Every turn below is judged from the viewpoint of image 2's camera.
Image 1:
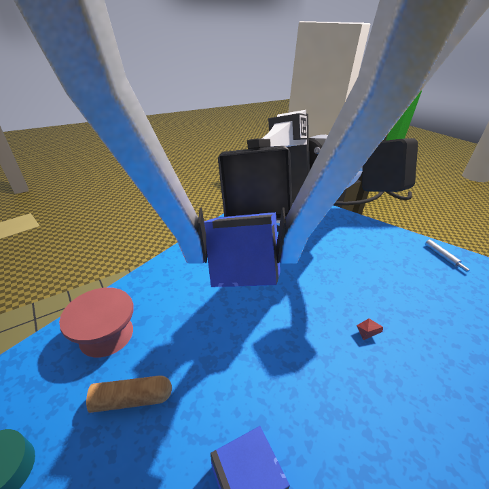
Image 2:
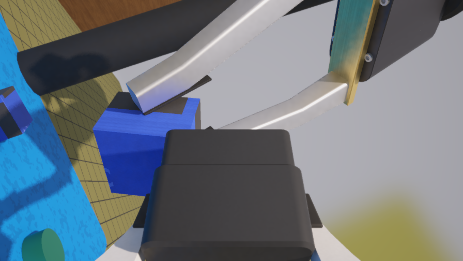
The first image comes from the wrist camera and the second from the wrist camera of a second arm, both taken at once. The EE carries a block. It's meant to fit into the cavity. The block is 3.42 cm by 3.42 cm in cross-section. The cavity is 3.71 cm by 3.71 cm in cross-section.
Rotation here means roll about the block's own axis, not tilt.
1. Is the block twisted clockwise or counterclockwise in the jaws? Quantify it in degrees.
Clockwise, 6°
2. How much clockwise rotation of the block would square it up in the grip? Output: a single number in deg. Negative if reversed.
-6
